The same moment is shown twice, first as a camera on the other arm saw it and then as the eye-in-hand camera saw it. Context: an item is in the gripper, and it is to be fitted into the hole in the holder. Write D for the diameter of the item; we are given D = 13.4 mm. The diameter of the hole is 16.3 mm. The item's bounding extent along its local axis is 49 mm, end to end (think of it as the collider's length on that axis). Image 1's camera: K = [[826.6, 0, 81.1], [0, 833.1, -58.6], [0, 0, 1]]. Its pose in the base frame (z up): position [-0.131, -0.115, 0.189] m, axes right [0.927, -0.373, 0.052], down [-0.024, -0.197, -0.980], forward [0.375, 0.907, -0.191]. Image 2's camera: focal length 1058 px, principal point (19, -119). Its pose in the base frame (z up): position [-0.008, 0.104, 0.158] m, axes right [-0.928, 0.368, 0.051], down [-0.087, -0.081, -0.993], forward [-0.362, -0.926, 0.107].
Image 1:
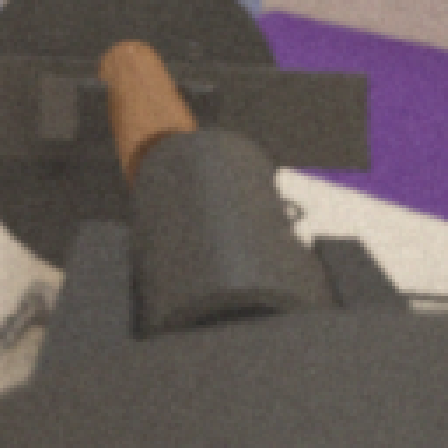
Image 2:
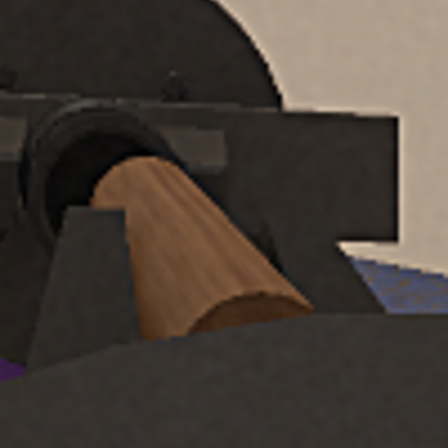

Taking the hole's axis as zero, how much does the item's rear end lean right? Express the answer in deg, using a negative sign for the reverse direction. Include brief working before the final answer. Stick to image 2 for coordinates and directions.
Leading end at (145, 212)
30 mm back along its center line: (201, 295)
If it were straight, that would be at (175, 257)
The difference has a component of 25.7 px right
At about 10.73 px/mm, that's 25.7 / 10.73 = 2.4 mm
Its rear end leans asin(2.4 / 30) = 5° that way, so its leading end points left
Answer: 5

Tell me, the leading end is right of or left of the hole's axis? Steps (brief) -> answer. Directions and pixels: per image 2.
Leading end at (145, 212), hole at (107, 198)
Gap along the axis ≈ 6.7 mm
Pushed straight in, it lands at (140, 205)
Its miss has a component of 33.1 px right
Scale that way ≈ 7.83 px/mm
Offset = 33.1 / 7.83 = 4.2 mm
Answer: right

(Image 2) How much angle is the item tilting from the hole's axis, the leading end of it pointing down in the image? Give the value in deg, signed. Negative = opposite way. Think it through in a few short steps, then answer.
Leading end at (145, 212)
30 mm back along its center line: (201, 295)
If it were straight, that would be at (175, 257)
The difference has a component of 38.4 px down in the image
At about 11.21 px/mm, that's 38.4 / 11.21 = 3.4 mm
Its rear end leans asin(3.4 / 30) = 7° that way, so its leading end points up in the image
Answer: -7
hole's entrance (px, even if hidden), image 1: (204, 194)
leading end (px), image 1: (170, 171)
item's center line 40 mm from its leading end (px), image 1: (136, 87)
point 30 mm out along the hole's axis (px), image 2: (124, 237)
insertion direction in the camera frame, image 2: [0.02, 0.17, 0.99]
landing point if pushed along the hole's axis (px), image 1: (174, 195)

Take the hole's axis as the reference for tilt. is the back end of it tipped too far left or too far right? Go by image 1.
left

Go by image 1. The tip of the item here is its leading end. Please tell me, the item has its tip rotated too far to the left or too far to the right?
Too far to the right.
